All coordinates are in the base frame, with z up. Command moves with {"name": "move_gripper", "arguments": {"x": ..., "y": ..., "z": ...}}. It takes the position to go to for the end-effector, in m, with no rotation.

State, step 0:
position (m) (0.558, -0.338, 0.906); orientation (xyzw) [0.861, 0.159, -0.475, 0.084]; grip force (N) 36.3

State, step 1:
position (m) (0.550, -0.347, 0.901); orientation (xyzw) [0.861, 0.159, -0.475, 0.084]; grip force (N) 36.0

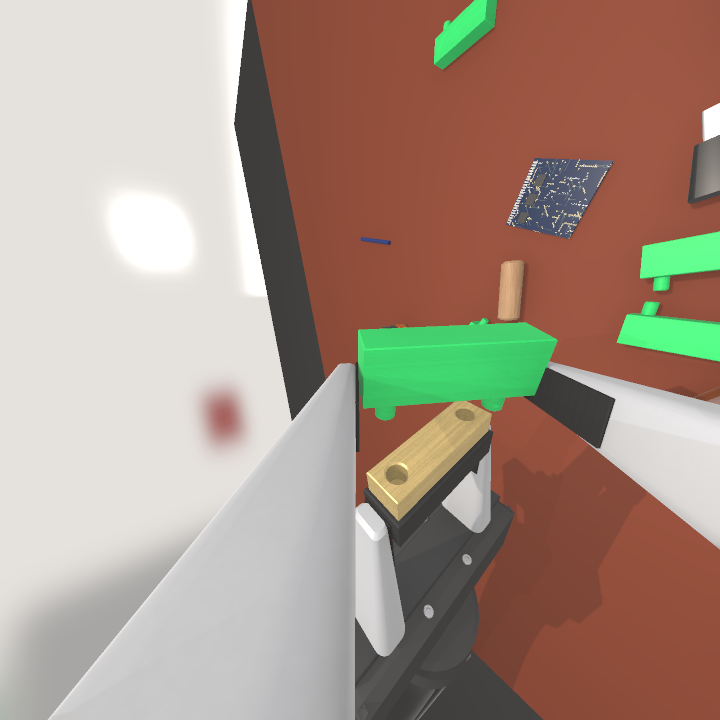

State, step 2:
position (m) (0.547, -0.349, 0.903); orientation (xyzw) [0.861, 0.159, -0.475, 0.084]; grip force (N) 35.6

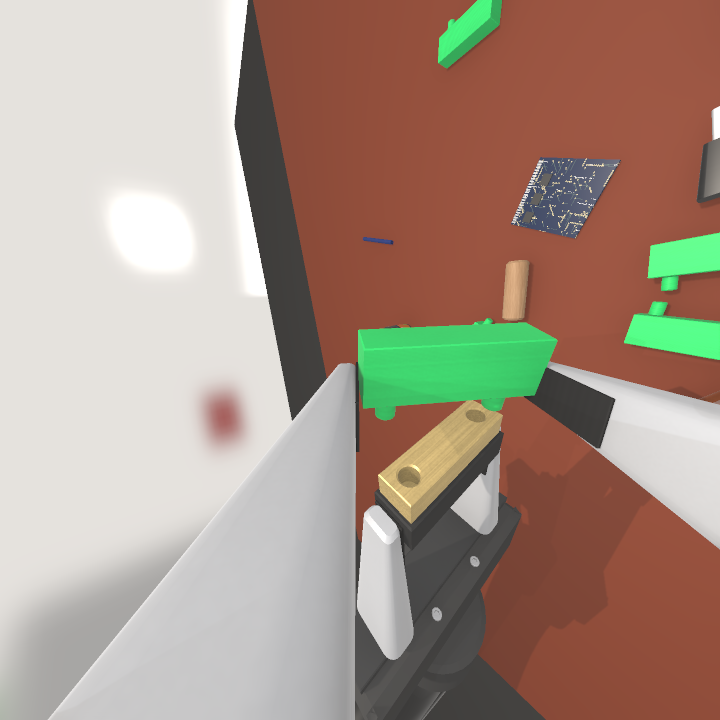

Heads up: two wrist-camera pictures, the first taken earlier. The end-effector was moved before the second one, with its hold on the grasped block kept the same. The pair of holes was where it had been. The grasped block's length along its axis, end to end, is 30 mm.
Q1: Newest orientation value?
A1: [0.861, 0.159, -0.475, 0.084]
